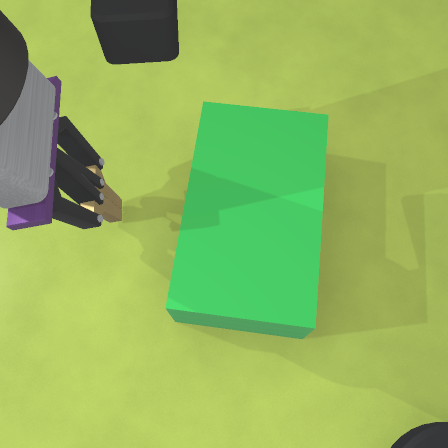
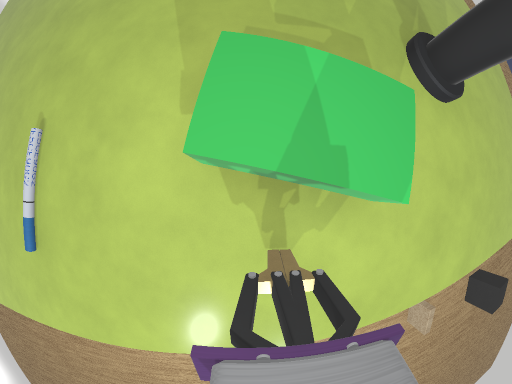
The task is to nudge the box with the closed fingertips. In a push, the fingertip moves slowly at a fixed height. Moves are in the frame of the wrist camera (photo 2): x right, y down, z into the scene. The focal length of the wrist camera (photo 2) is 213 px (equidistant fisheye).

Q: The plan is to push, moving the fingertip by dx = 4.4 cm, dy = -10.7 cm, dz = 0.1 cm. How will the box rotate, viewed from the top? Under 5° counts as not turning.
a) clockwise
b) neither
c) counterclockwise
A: c

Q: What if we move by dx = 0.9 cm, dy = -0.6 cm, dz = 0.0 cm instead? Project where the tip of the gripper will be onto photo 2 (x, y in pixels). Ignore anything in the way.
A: (291, 246)

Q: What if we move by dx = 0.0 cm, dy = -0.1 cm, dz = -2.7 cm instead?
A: (283, 266)

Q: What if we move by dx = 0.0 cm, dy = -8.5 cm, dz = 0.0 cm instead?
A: (279, 138)
